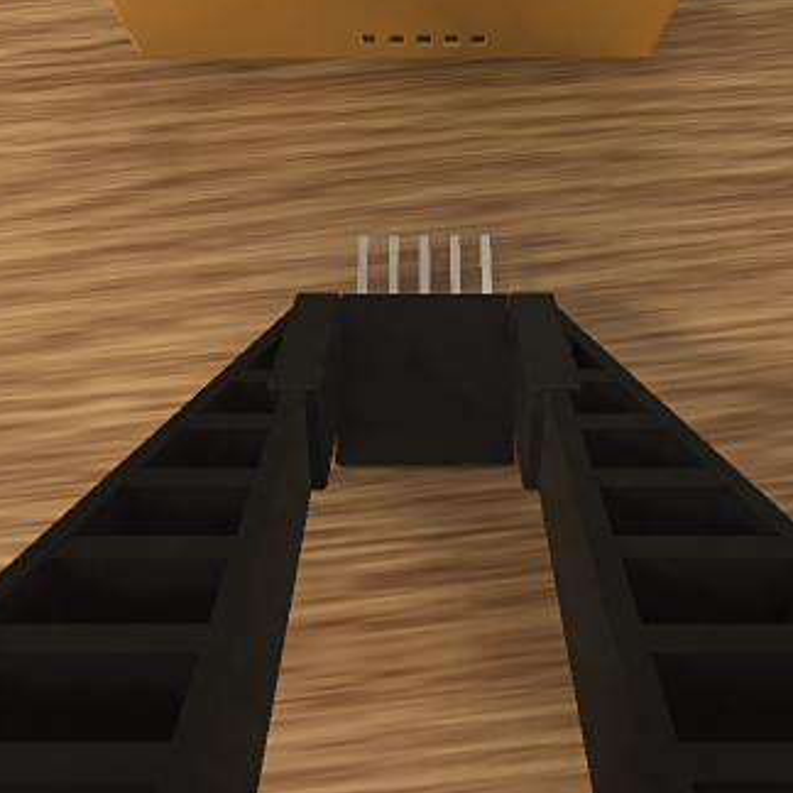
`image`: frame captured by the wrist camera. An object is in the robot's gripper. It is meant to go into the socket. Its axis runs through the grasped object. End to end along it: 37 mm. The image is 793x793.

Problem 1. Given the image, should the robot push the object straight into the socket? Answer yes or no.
Yes. It's lined up and straight, so slide it straight in.
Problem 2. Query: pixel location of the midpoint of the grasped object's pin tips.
(424, 237)
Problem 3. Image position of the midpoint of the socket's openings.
(423, 40)
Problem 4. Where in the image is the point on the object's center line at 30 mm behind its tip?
(425, 418)
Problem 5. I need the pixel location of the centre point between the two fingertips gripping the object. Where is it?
(425, 338)
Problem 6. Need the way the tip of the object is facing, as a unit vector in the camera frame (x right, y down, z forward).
[-0.01, -0.93, 0.38]
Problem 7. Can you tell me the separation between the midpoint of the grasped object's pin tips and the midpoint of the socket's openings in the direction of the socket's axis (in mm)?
39.5 mm
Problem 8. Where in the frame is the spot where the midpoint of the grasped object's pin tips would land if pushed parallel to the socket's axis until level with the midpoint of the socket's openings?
(423, 42)
